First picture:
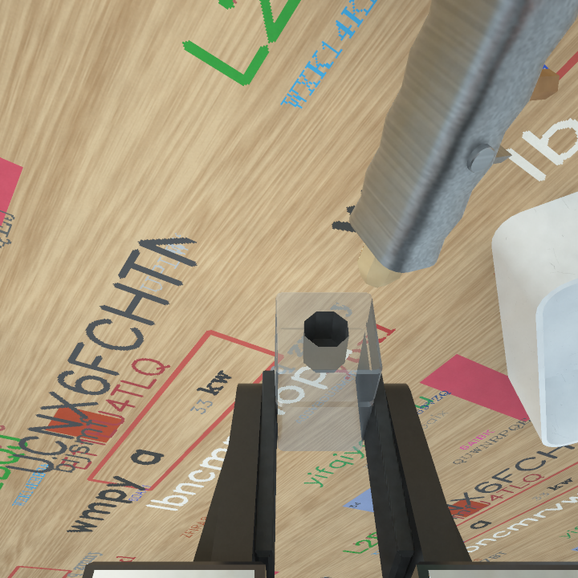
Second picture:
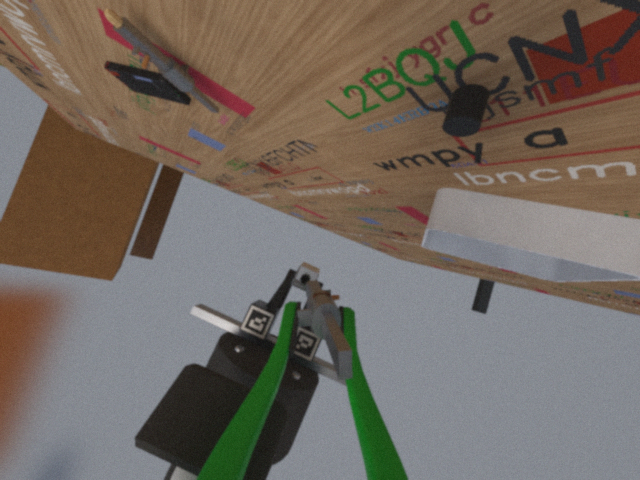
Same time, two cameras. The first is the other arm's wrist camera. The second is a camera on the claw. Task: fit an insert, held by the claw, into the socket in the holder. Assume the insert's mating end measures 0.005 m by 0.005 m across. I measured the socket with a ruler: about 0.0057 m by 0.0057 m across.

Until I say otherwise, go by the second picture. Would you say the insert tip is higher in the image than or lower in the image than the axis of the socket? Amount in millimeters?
lower, 2.2 mm
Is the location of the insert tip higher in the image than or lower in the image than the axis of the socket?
lower
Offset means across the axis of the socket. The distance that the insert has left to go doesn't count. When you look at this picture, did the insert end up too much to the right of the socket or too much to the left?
right
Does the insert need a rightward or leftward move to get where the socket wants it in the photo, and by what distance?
Leftward, 4.4 mm
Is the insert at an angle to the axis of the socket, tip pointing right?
no
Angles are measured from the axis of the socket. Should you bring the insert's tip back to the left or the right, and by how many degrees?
The right, 10°
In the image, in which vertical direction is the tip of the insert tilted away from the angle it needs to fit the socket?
Up
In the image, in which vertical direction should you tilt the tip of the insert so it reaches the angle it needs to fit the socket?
Down
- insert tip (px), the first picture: (374, 277)
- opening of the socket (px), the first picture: (326, 328)
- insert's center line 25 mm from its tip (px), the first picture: (474, 60)
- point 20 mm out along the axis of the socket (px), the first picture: (338, 207)
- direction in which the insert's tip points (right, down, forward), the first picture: [-0.19, 0.66, 0.73]
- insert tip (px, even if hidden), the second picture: (311, 286)
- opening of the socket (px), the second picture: (305, 279)
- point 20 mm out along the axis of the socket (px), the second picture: (301, 286)
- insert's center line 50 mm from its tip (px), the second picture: (327, 322)
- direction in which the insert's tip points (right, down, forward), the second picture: [-0.15, -0.07, 0.99]
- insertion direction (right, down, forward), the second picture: [0.03, -0.01, 1.00]
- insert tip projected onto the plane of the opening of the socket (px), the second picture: (312, 283)
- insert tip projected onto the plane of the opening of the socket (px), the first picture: (364, 329)
